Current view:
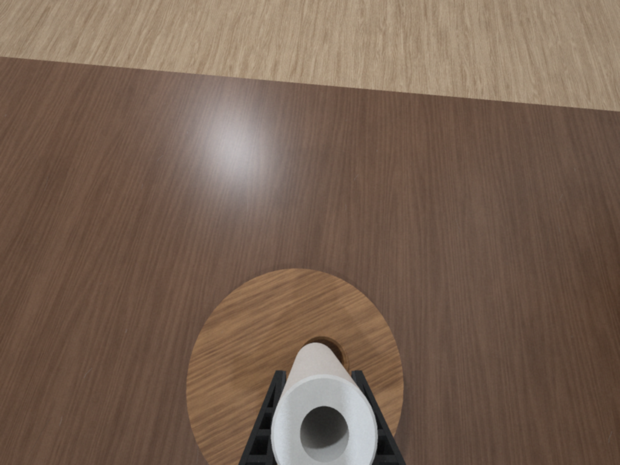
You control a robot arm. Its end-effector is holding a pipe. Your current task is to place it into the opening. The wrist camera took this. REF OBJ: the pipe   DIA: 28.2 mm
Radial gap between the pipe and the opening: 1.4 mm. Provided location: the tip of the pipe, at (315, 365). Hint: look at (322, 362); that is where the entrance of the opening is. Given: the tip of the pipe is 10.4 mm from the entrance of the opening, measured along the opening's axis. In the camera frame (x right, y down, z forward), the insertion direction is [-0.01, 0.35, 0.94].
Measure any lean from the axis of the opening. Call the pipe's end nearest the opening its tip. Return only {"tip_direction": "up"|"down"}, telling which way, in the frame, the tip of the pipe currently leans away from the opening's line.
{"tip_direction": "up"}
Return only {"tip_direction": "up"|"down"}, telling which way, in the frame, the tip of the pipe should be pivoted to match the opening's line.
{"tip_direction": "down"}
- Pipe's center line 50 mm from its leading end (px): (317, 378)
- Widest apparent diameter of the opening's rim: 48 px
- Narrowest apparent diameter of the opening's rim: 44 px
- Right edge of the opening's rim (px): (344, 362)
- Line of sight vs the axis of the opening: 3.8 deg
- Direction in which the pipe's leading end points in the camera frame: [0.00, 0.28, 0.96]
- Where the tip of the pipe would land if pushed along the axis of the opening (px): (315, 364)
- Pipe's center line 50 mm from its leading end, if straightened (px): (317, 371)
